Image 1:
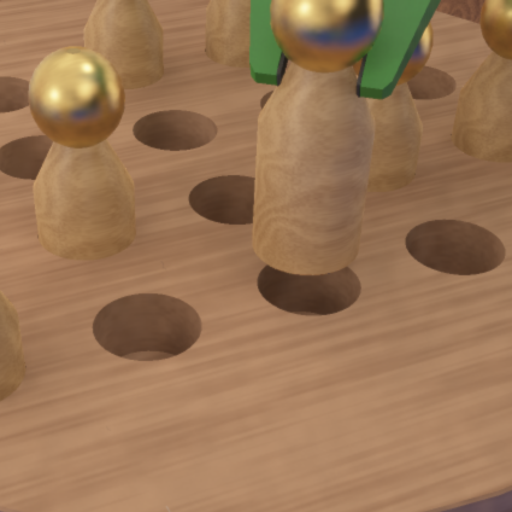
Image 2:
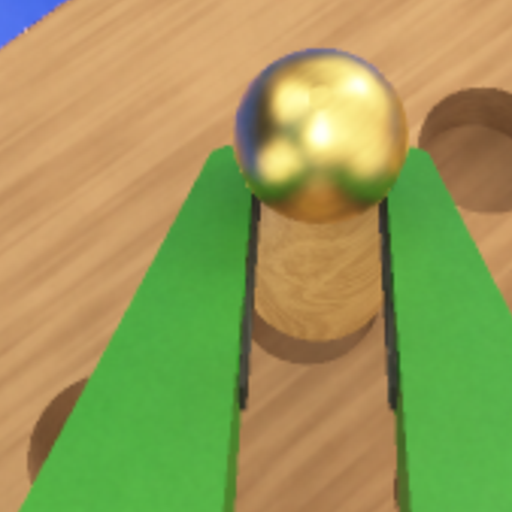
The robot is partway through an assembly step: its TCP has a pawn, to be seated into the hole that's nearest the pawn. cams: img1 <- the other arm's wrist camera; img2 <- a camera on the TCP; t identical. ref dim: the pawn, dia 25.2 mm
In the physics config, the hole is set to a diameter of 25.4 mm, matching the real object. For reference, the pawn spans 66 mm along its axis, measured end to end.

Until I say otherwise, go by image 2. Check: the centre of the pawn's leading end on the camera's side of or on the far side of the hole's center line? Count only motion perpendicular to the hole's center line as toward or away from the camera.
far side
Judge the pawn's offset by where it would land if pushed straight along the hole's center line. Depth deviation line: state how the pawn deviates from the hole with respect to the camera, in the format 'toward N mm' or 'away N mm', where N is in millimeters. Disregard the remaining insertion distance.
away 0.9 mm
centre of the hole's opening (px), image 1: [308, 284]
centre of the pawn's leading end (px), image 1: [305, 245]
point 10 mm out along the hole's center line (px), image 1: [312, 249]
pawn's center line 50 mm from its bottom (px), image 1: [324, 34]
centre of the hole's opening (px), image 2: [308, 290]
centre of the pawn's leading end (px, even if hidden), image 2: [317, 265]
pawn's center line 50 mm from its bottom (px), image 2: [320, 148]
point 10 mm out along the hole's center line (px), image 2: [307, 273]
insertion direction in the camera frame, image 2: [-0.01, 0.49, 0.87]
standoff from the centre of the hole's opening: 1.13 cm
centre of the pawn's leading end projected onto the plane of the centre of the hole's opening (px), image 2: [317, 285]
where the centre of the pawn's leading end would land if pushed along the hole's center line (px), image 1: [301, 285]
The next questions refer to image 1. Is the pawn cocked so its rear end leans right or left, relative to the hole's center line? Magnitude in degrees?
0 degrees
